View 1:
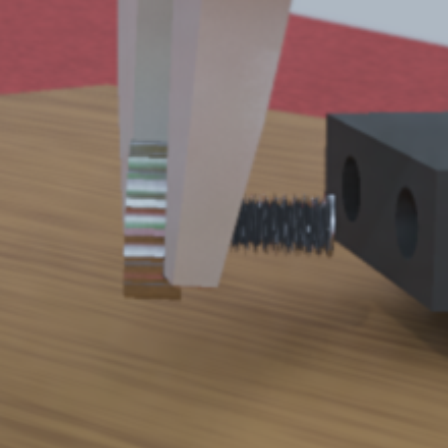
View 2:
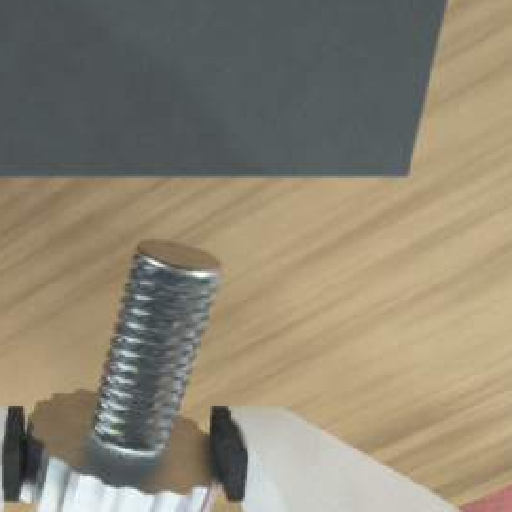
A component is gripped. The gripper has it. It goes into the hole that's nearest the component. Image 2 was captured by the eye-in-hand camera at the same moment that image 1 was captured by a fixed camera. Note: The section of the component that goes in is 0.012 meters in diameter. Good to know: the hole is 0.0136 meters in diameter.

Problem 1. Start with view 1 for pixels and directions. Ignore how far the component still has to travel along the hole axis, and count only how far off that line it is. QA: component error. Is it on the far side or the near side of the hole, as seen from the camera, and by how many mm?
Far side, 4.7 mm
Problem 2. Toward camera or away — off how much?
4.7 mm away from the camera.
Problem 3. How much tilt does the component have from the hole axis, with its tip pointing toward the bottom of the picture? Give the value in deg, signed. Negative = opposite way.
+4
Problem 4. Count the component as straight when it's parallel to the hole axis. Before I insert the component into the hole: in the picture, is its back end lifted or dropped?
Lifted
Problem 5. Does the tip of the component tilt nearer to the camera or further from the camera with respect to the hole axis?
nearer
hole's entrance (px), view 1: [406, 223]
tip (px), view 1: [333, 226]
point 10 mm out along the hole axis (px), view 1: [354, 224]
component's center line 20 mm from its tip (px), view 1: [223, 222]
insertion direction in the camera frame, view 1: [0.93, -0.03, 0.37]
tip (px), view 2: [180, 254]
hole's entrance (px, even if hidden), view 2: [228, 150]
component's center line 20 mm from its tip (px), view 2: [140, 393]
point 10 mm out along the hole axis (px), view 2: [219, 235]
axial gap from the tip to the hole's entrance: 12.7 mm
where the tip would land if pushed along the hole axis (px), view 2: [188, 148]
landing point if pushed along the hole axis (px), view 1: [398, 224]
